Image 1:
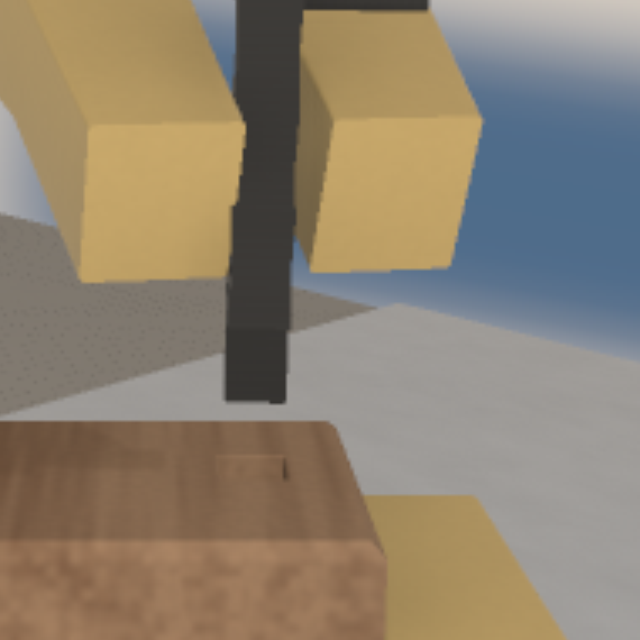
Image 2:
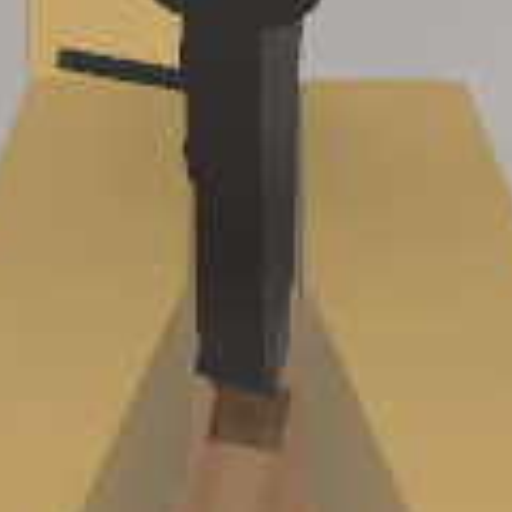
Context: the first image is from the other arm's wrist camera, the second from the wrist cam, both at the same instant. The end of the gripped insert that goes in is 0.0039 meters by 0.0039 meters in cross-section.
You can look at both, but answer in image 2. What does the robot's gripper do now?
Turn the gripped insert 3° anticlockwise, as seen from its tail end. Then slide it straight in.
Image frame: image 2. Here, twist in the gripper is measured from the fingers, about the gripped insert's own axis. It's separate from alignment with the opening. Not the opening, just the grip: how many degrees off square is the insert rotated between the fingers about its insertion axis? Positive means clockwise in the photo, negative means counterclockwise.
13°
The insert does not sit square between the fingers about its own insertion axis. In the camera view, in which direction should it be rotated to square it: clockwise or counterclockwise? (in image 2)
Counterclockwise
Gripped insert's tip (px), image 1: x=254, y=394
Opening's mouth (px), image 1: x=252, y=467
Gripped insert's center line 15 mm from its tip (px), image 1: x=262, y=163
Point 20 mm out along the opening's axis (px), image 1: x=257, y=162
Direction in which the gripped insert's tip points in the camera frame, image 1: [-0.02, 0.98, 0.22]
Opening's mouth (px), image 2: x=250, y=412
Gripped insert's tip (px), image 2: x=251, y=365
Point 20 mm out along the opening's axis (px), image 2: x=252, y=213
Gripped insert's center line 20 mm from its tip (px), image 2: x=246, y=153
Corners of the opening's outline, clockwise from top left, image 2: x=221, y=374, x=292, y=386, x=280, y=451, x=207, y=438
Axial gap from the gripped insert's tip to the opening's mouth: 5 mm
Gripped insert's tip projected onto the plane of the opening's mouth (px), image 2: x=250, y=411
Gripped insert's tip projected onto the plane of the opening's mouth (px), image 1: x=253, y=468
